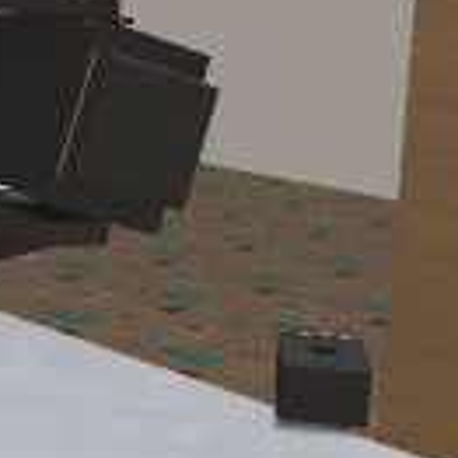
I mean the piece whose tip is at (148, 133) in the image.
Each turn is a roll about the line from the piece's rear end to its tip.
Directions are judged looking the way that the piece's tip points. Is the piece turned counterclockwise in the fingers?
Yes
